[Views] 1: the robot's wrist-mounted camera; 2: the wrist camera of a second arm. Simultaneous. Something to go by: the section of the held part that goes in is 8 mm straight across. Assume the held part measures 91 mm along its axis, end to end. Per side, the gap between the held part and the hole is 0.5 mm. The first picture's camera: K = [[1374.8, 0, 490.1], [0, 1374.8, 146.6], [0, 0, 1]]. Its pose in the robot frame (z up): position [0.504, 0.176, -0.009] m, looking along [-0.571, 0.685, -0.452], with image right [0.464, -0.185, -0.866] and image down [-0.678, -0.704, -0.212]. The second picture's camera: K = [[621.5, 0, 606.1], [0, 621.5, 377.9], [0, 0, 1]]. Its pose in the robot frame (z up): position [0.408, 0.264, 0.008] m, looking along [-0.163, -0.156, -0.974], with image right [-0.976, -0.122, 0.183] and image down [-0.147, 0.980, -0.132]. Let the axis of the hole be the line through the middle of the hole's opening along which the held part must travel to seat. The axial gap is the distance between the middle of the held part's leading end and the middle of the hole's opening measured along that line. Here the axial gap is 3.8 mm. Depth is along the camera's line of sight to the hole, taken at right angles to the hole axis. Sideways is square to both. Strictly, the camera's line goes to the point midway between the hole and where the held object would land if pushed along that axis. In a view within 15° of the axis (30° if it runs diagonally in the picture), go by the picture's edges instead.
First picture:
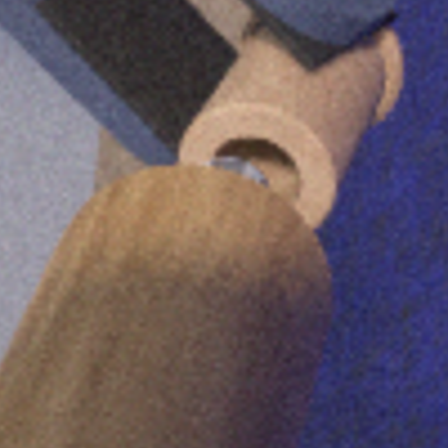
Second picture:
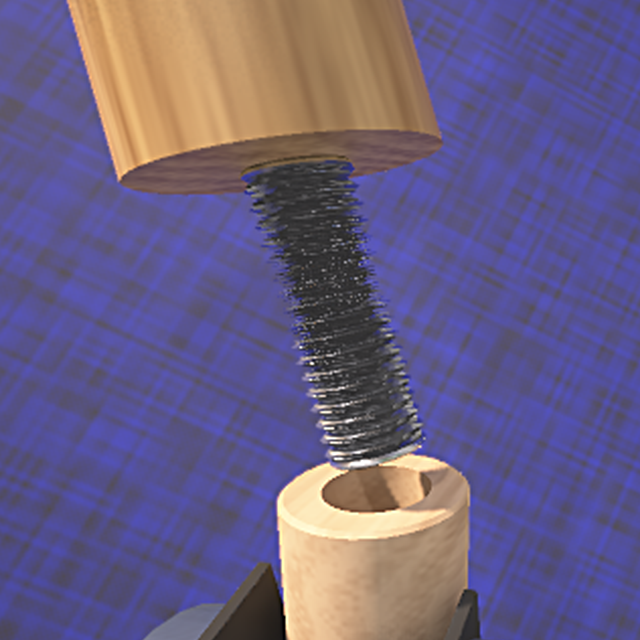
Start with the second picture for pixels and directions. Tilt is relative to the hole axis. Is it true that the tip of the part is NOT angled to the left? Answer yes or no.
yes

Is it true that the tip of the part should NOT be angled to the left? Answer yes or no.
no
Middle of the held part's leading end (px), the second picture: (379, 452)
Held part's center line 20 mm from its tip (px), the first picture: (198, 281)

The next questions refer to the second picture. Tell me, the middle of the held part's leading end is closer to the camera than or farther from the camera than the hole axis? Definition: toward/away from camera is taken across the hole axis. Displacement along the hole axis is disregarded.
Closer

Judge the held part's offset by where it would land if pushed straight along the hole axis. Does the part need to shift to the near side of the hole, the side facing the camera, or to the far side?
far

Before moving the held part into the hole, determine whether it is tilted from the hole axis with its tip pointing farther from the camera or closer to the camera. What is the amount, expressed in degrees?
8° closer

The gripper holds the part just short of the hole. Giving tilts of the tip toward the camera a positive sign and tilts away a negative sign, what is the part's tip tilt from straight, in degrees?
+8°
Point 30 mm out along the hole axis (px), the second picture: (370, 113)
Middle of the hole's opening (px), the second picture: (378, 487)
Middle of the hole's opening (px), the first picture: (255, 177)
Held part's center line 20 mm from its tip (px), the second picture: (308, 205)
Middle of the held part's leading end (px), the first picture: (229, 195)
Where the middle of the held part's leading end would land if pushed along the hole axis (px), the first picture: (241, 174)
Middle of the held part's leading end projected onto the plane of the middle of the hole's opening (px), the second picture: (380, 494)
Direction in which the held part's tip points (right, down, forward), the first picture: [-0.05, -0.31, 0.95]
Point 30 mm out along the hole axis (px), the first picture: (142, 373)

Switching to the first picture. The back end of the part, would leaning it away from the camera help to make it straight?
Yes

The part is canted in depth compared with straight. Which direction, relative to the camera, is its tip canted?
Away from the camera
